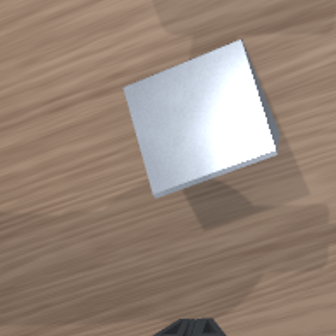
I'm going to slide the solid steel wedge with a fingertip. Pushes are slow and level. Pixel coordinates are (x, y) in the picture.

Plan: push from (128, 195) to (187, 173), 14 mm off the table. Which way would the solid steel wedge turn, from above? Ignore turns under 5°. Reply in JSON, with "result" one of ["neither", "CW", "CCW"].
{"result": "CCW"}
